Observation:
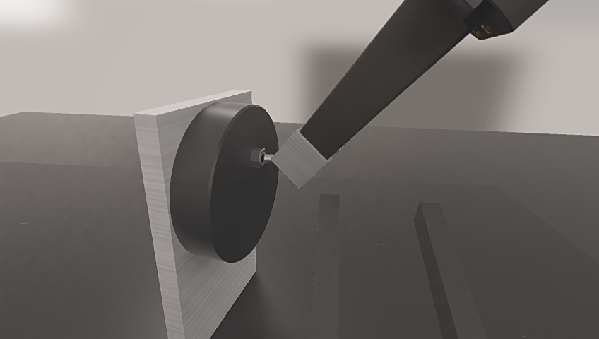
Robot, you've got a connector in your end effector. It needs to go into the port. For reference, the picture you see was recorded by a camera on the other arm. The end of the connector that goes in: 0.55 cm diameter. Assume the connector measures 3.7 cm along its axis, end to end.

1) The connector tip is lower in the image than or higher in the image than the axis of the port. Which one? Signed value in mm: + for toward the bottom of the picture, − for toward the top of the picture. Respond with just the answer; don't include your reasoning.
0

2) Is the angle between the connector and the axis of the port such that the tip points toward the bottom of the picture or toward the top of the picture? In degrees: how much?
Can't tell exactly from this view: probably between 10.0° up and 19.0° down. I'd look again from closer, or from another side.

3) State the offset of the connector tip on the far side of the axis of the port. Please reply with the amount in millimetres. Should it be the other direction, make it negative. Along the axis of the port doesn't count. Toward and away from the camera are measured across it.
0

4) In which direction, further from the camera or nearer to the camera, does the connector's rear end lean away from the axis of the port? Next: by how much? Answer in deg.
Unclear from this view: somewhere between 7.0° nearer and 22.0° further. A closer look or another angle would help.

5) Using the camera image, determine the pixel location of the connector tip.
(263, 158)

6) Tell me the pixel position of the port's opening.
(263, 158)

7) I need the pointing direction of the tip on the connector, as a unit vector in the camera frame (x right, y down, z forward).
[-0.99, -0.06, 0.09]

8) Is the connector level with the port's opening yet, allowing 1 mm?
Yes

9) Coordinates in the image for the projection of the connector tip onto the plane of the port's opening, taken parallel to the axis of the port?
(263, 158)

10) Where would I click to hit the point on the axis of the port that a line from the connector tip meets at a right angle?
(263, 158)
